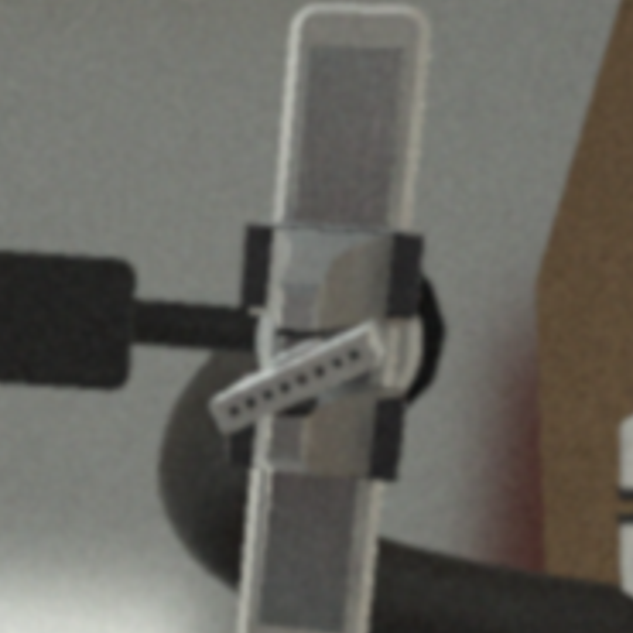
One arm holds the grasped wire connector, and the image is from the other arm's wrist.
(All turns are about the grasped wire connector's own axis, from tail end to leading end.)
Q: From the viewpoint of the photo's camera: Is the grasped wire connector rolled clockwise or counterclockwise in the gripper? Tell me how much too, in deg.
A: 30° counterclockwise
